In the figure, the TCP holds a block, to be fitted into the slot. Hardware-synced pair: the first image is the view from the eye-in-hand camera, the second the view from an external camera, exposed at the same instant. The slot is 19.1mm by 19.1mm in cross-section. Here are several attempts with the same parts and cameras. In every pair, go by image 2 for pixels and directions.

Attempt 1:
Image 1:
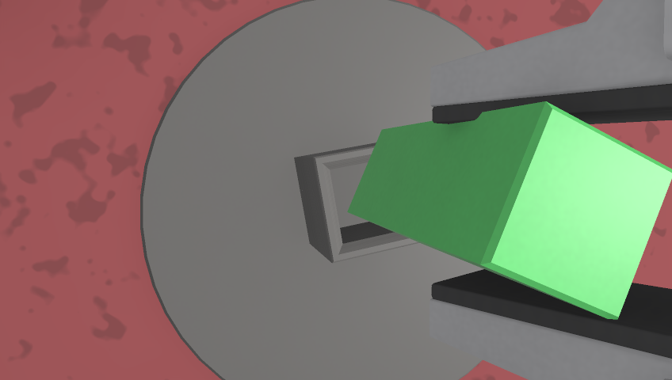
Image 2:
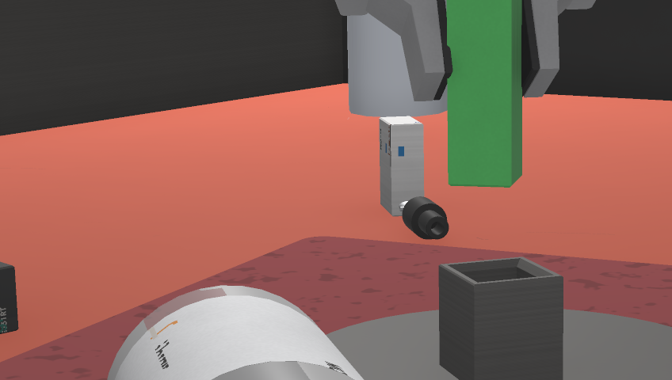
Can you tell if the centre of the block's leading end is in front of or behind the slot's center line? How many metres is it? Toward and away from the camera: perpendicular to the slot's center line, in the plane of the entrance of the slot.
in front, 0.004 m
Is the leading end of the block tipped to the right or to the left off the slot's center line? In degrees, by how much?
0 deg
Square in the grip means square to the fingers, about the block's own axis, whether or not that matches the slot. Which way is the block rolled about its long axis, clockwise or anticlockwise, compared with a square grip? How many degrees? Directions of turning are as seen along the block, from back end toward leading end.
clockwise, 24 deg
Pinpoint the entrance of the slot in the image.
[499, 269]
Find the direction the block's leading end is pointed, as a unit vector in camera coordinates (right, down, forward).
[0.02, 0.98, 0.17]

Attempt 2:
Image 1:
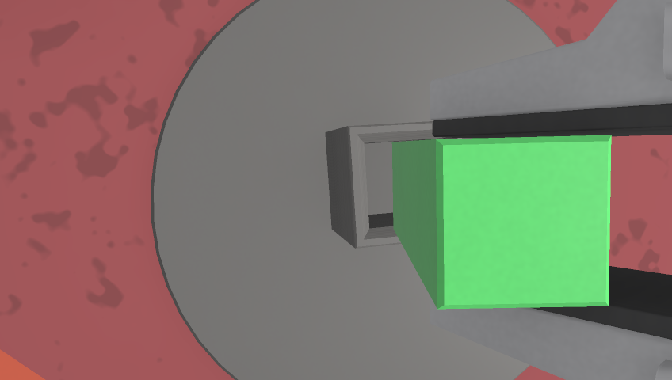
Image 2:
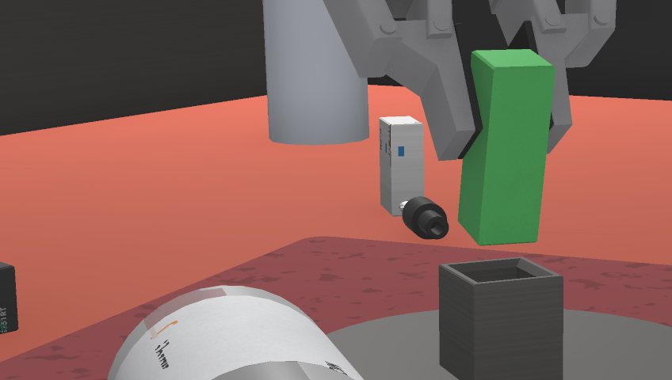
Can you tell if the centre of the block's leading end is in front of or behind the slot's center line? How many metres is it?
behind, 0.002 m
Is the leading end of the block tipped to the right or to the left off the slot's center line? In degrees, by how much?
left, 5 deg
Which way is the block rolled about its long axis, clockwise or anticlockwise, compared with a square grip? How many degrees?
anticlockwise, 1 deg
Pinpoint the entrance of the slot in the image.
[499, 269]
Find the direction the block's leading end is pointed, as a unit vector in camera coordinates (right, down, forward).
[-0.05, 0.93, 0.36]
